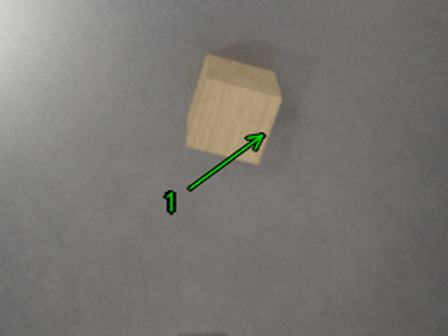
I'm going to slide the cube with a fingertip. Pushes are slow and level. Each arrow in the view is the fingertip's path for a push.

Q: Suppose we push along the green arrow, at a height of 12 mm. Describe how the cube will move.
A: It slides, and turns counterclockwise by about 35° (seen from above).

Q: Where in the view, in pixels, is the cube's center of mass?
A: (231, 108)

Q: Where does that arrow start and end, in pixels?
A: From (190, 188) to (262, 135)
